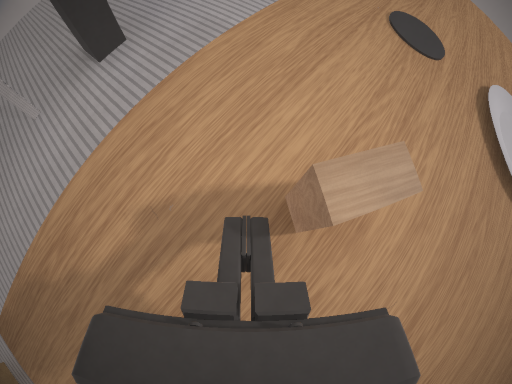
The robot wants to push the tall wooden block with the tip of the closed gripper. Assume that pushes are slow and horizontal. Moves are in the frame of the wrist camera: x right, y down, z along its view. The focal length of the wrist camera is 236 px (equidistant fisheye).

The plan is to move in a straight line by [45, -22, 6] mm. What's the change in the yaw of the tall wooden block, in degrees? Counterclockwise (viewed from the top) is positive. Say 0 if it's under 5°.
-17
